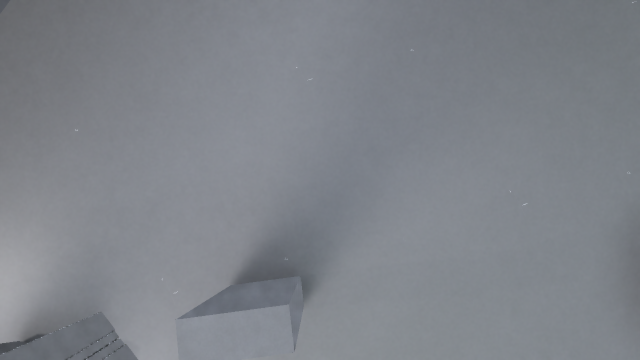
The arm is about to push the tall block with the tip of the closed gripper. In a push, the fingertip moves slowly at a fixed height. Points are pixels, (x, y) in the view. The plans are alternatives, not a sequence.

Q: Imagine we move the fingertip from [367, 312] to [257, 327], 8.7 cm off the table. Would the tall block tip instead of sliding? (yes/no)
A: yes

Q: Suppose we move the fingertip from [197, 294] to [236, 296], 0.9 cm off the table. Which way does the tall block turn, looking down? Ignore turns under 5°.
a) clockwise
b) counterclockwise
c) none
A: c

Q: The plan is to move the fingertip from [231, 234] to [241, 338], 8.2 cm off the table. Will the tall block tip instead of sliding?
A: Yes
